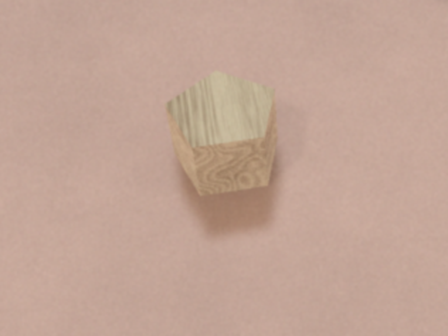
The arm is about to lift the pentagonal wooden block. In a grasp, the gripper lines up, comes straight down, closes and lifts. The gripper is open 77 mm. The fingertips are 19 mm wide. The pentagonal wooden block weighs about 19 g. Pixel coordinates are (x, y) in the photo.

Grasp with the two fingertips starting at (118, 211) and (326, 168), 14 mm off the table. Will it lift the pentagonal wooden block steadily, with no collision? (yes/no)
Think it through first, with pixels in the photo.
Way in: clear.
The fingers overlap it by 14 mm from their tips.
They only catch its edge, so the first finger pushes it aside.
Answer: no
